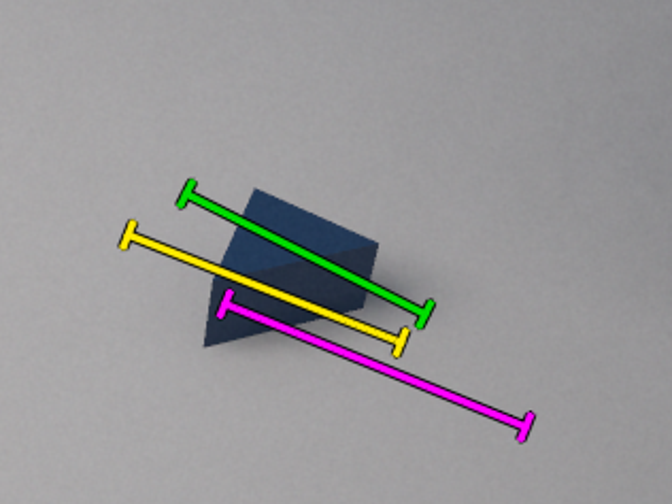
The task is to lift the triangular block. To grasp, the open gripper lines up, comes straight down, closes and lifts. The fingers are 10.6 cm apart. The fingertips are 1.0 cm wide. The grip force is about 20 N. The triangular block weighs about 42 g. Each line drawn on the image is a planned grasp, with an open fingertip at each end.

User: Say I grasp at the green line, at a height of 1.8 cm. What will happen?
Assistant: It's held firmly, and lifts cleanly.
